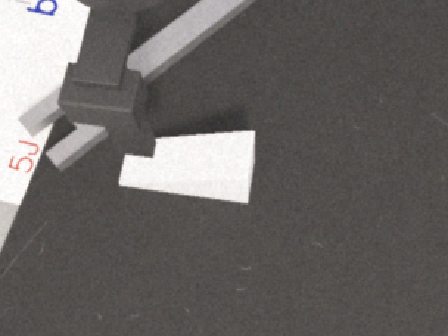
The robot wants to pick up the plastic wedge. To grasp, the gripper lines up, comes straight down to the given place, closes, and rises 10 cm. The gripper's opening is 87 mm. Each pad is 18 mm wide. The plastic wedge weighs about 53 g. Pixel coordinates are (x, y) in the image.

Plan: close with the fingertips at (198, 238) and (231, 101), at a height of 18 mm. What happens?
It's held firmly, and lifts cleanly.
